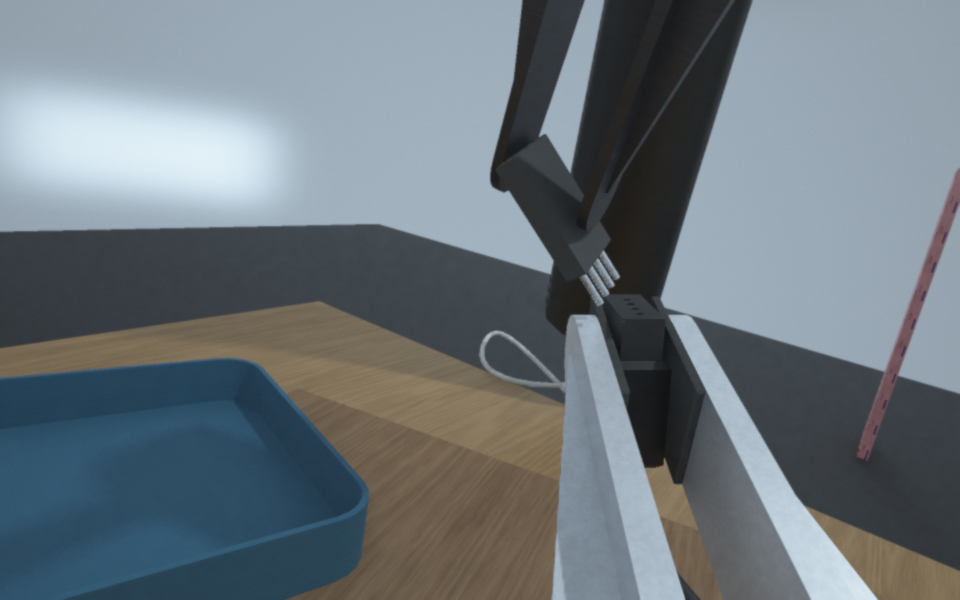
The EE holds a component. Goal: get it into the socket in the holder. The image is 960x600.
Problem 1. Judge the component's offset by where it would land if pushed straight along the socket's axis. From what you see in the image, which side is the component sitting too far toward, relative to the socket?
The left
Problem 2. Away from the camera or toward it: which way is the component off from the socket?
toward
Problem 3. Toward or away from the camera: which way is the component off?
Toward the camera
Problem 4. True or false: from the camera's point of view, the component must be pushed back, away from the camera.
True
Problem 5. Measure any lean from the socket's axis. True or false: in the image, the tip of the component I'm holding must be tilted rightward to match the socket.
False
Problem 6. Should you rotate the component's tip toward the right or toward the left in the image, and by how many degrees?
Toward the left, 33°
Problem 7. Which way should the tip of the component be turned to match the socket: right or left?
Left
